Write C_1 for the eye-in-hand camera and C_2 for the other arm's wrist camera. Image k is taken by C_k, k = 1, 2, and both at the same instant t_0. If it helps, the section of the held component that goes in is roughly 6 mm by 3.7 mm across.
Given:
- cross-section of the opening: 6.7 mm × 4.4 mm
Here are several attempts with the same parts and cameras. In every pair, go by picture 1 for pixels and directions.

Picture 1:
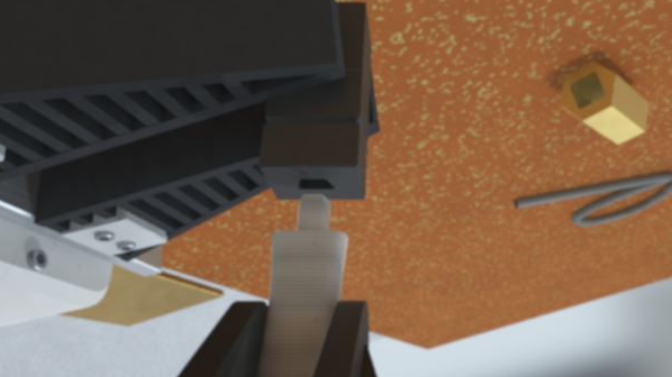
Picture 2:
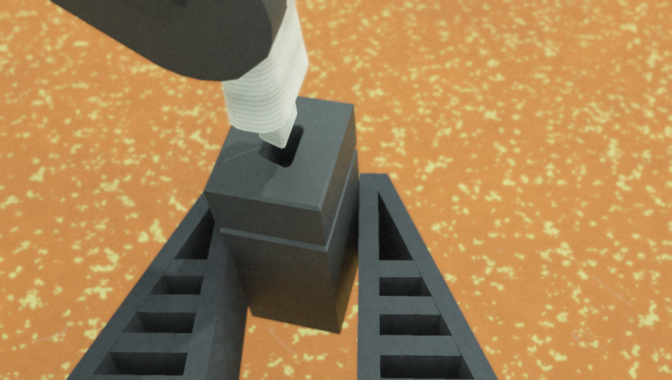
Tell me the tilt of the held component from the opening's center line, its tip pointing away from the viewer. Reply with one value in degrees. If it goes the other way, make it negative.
0
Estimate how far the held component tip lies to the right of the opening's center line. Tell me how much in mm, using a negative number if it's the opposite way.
0.0
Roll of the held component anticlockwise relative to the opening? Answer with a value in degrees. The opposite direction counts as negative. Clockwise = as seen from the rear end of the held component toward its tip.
0
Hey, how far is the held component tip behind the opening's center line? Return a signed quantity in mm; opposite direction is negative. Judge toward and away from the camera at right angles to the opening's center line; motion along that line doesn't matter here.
0.0
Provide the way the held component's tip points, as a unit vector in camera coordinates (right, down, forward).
[-0.01, -0.90, 0.44]

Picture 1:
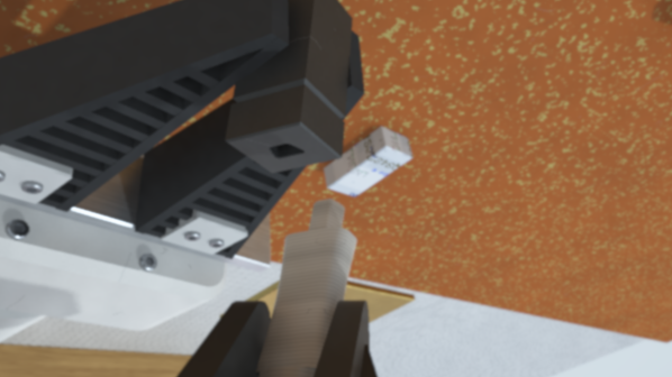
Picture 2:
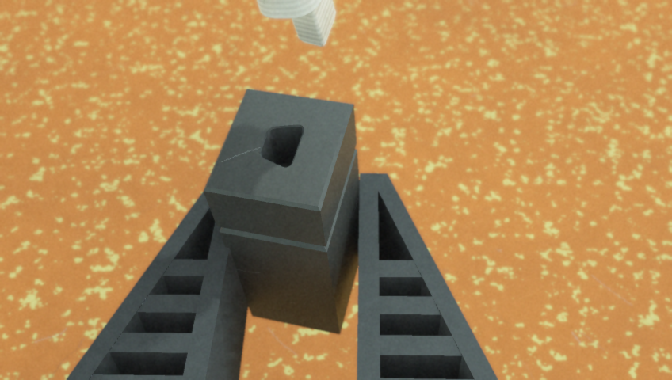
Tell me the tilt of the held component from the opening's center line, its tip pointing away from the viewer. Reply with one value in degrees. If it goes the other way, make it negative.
8
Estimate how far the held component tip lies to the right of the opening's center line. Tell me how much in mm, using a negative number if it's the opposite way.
9.2
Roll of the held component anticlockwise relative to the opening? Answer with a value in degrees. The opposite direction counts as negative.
0
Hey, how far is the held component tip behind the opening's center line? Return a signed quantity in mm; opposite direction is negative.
-2.2
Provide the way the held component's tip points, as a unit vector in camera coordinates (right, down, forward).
[0.06, -0.80, 0.59]

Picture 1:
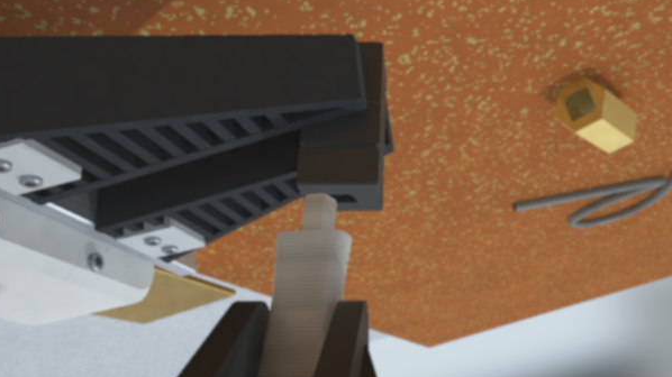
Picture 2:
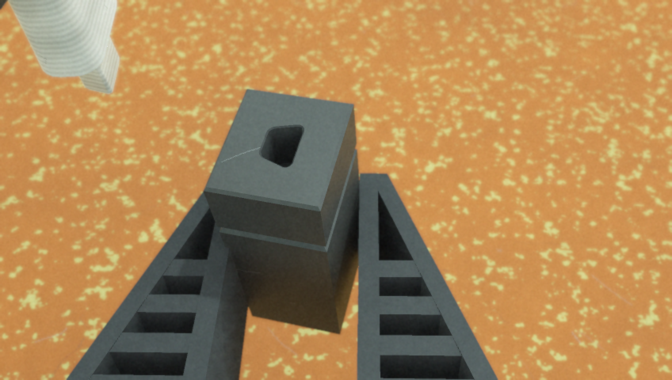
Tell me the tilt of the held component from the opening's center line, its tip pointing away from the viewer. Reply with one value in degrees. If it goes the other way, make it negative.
-1
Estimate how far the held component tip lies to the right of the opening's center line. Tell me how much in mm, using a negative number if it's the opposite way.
-4.5
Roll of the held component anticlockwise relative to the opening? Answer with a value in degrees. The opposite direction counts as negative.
14
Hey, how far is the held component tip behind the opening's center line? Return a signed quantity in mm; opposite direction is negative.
-20.8
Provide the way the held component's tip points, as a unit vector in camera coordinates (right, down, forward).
[0.03, -0.90, 0.43]
